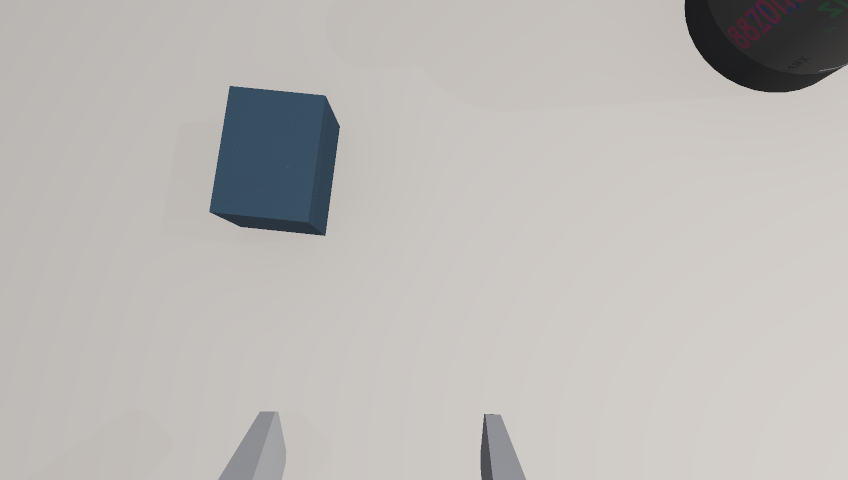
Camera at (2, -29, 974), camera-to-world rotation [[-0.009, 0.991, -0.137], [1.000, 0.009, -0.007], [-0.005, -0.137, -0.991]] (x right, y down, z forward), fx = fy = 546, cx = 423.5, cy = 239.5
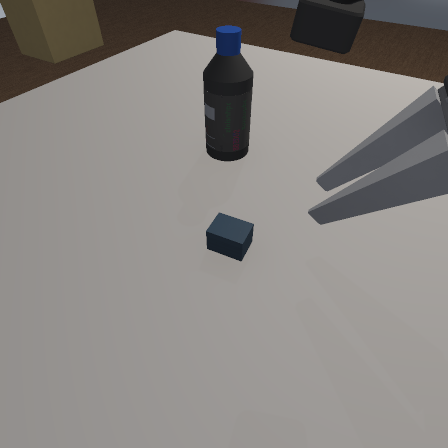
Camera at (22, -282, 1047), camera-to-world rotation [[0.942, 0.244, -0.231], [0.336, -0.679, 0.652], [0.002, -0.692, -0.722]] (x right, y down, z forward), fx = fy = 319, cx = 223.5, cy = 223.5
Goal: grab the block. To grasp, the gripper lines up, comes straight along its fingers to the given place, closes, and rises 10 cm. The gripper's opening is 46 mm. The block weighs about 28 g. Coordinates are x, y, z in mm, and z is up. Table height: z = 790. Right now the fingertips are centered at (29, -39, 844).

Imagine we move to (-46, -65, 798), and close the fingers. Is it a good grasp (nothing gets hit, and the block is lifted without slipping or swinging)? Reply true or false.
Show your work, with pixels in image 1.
Open fingertips: (249, 165) and (388, 167)
Their height above the table: 8 mm
Way in: a finger hits the block at (225, 213).
Answer: false

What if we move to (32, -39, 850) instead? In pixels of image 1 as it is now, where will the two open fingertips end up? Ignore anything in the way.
(273, 450) and (485, 453)

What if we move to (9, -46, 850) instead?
(247, 345) and (453, 347)

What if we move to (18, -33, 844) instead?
(311, 380) and (508, 382)

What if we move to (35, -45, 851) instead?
(245, 466) and (458, 469)

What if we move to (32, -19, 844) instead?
(368, 444) and (568, 447)

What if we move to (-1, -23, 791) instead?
(375, 305) and (513, 306)
